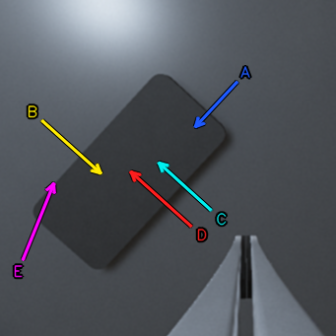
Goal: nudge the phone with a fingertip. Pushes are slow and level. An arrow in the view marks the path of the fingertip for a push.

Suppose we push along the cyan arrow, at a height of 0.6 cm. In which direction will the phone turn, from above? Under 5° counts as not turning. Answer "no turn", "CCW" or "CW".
CCW
